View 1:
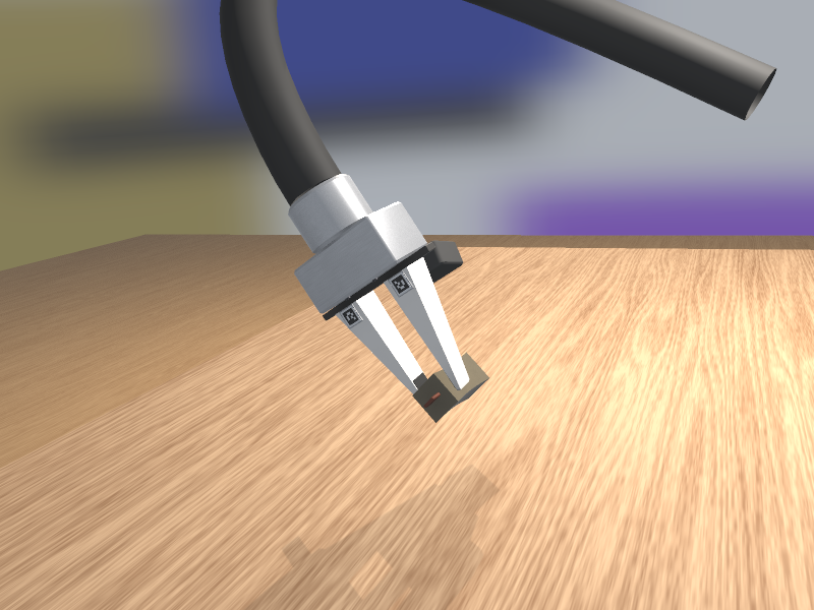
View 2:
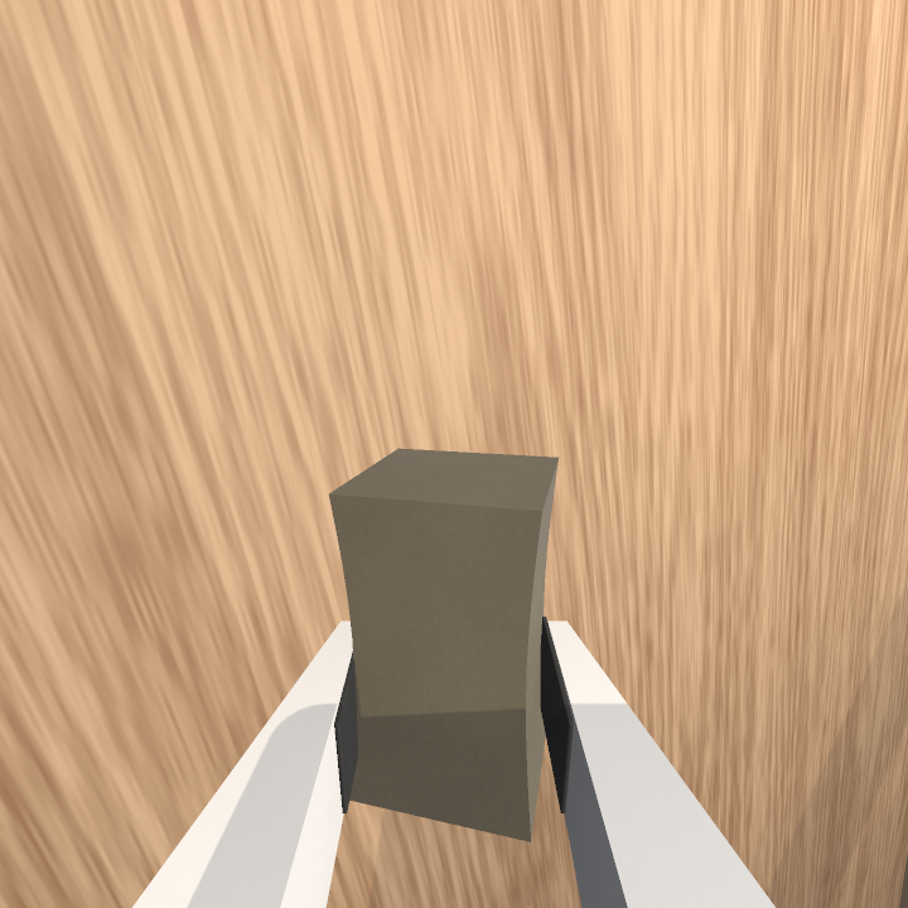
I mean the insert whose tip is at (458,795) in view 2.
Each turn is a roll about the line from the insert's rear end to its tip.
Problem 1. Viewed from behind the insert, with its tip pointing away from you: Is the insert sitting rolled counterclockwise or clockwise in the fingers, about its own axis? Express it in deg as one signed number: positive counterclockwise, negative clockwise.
-15

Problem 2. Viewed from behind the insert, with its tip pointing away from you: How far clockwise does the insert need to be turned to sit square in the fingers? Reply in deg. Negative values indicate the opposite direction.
-15

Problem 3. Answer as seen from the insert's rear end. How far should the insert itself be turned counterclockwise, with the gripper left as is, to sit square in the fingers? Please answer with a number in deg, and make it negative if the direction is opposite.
15
